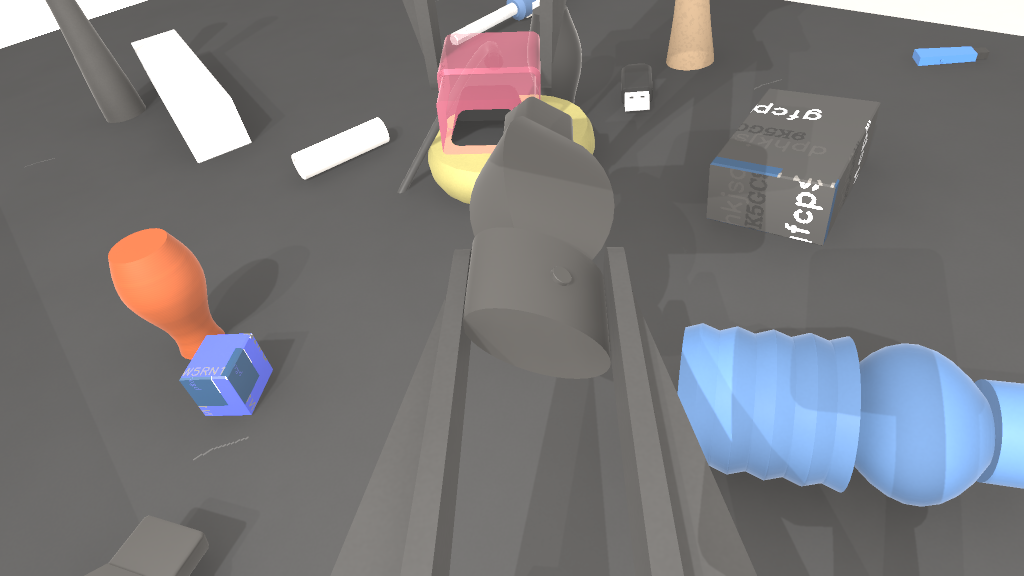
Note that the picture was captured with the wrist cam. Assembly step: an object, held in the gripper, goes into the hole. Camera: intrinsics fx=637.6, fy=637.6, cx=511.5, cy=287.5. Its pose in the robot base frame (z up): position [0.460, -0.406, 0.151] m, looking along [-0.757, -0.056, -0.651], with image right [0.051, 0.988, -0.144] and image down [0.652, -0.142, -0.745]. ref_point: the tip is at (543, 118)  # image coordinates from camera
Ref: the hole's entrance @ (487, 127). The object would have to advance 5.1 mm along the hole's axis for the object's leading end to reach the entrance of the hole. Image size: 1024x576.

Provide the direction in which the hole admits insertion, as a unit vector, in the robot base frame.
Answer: [-0.99, 0.09, 0.08]

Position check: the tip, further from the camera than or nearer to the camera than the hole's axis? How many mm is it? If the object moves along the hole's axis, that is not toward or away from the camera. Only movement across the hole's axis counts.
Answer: nearer, 6.8 mm

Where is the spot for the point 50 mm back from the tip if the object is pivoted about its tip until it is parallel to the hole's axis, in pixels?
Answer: (545, 239)

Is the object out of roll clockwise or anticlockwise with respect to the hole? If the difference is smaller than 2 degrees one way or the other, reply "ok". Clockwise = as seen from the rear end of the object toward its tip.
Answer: clockwise

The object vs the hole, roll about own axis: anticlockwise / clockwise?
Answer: clockwise

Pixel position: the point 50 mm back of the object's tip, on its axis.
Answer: (540, 240)

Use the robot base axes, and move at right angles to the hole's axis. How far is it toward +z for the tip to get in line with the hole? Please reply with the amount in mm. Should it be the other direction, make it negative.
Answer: -3.9

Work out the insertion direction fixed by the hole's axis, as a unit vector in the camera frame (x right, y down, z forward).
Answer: [0.02, -0.72, 0.70]

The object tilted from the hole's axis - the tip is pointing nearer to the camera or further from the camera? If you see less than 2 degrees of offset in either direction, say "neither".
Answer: neither

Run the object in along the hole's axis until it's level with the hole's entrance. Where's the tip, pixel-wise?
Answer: (543, 108)

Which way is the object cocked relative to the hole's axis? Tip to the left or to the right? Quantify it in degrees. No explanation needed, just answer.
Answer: right, 1 degree

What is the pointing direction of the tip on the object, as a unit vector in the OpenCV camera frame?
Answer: [0.05, -0.72, 0.69]
